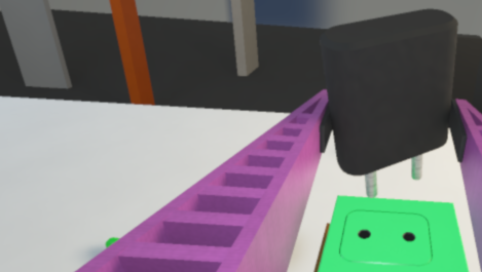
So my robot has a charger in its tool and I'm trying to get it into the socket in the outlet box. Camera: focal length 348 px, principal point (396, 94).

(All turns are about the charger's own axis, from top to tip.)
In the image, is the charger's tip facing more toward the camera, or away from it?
away

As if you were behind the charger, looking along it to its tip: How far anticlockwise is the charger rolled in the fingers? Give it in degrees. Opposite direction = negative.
+28
